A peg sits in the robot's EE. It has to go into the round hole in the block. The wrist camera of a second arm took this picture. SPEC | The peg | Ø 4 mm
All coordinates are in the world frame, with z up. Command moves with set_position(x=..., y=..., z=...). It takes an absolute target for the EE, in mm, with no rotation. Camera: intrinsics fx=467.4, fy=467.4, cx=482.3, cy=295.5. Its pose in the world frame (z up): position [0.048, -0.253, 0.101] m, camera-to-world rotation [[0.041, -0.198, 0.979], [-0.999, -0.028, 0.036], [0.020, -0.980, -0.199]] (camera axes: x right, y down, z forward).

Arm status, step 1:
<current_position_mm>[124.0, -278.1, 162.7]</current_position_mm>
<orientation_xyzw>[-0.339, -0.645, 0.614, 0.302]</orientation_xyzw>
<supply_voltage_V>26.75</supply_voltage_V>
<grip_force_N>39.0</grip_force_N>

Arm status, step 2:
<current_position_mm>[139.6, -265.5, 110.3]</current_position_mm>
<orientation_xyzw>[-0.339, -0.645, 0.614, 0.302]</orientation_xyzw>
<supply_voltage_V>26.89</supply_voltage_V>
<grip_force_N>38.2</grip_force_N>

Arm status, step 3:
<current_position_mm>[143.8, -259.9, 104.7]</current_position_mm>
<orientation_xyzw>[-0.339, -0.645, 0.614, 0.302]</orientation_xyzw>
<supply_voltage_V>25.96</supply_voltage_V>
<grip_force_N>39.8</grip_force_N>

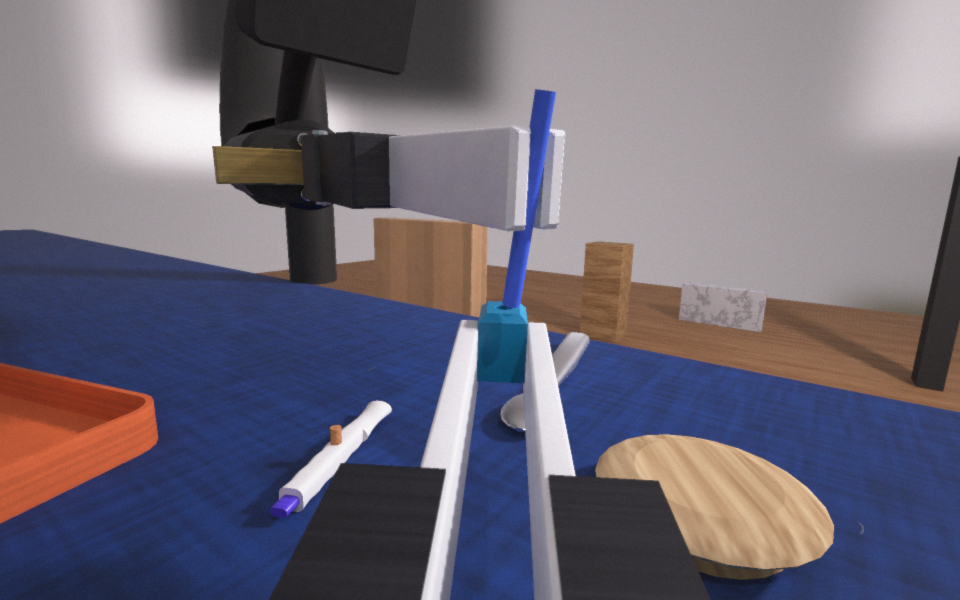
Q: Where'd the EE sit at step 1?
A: [124.0, -278.1, 162.7]
